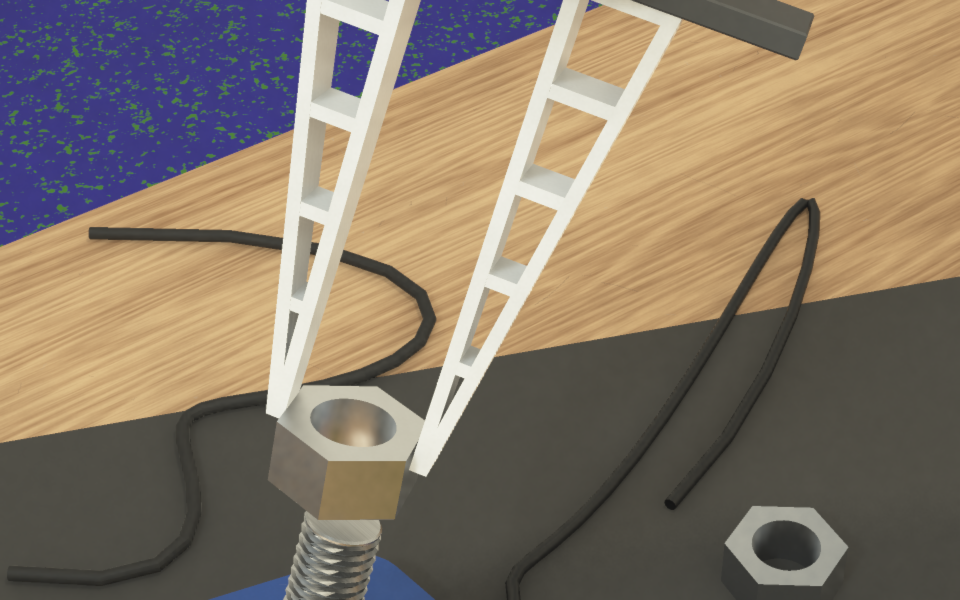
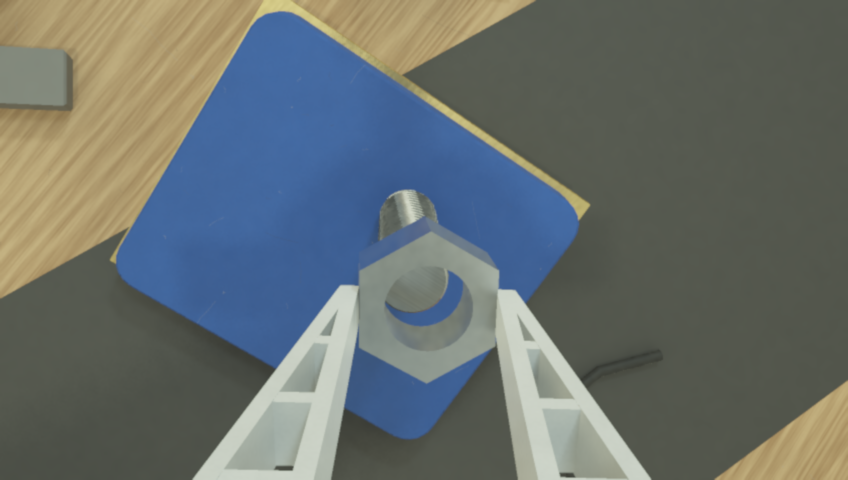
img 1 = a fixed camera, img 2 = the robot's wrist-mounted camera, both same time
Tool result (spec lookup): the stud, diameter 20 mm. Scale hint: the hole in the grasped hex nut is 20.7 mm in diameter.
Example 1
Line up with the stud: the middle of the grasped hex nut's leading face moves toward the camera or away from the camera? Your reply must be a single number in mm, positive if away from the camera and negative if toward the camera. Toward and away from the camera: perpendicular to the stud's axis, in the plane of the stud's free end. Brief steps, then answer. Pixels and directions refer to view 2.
View 2: leading end at [422, 287], stud at [412, 280]
View 1: leading end at [343, 481], stud at [344, 520]
Let g be the gap along the axis, d the offset away from view 2's camera, and s the offset to the right in view 2
s ≈ 2.5 mm
In view 2 it looks 2.0 mm out along the axis: 0.34 g + 0.94 d - 0.02 s = 2.0
In view 1 it looks 8.9 mm out along the axis: 0.84 g + 0.54 d + 0.04 s = 8.9
Solving: g = 11.8 mm, d = -2.1 mm
So: 2.1
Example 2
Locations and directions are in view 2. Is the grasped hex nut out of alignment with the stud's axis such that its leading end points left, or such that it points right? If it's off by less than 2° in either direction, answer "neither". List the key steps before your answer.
Leading end at [422, 287]
10 mm back along its center line: [426, 299]
If it were straight, that would be at [423, 302]
The difference has a component of 2.3 px right
At about 4.17 px/mm, that's 2.3 / 4.17 = 0.6 mm
Its back end leans asin(0.6 / 10) = 3° that way, so its leading end points left
So: left
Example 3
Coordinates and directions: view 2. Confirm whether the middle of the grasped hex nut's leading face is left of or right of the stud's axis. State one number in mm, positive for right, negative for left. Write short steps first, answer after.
Leading end at [422, 287], stud at [412, 280]
Gap along the axis ≈ 11.9 mm
Pushed straight on, it lands at [420, 271]
Its miss has a component of 9.4 px right
Scale that way ≈ 3.75 px/mm
Offset = 9.4 / 3.75 = 2.5 mm
So: 2.5
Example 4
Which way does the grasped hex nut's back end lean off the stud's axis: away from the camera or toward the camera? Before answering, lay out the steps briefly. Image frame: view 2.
Leading end at [422, 287]
10 mm back along its center line: [426, 299]
If it were straight, that would be at [423, 302]
The difference has a component of 2.0 px toward the camera
At about 3.88 px/mm, that's 2.0 / 3.88 = 0.5 mm
Its back end leans asin(0.5 / 10) = 3° that way, so its leading end points away from the camera
So: toward
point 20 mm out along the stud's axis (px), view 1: [362, 451]
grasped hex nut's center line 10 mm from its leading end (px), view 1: [349, 446]
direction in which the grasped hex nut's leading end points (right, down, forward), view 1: [-0.18, 0.86, 0.47]
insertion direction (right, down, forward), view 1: [-0.24, 0.87, 0.42]
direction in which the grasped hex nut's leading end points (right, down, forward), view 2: [-0.10, -0.25, 0.96]
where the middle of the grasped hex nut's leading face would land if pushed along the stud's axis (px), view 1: [332, 521]
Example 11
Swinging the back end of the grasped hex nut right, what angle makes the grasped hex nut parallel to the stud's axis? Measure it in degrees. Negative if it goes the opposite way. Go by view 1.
3
